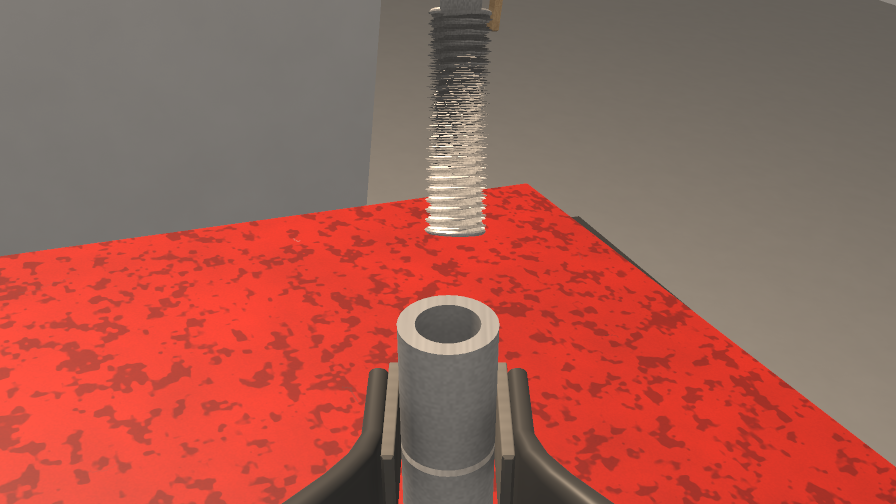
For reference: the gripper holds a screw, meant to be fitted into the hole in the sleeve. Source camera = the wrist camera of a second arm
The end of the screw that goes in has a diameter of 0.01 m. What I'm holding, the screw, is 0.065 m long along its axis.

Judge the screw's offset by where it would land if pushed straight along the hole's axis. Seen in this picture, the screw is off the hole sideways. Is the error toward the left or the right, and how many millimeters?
Toward the right, 1 mm

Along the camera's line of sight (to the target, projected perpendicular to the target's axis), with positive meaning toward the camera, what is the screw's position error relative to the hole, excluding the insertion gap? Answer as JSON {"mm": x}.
{"mm": -2}

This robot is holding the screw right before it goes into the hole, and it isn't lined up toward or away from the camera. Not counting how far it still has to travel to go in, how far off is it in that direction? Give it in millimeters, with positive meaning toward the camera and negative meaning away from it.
-2 mm

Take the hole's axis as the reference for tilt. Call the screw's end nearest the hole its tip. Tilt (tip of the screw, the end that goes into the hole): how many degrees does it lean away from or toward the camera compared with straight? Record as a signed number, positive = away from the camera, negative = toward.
-22°

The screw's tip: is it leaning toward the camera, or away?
toward
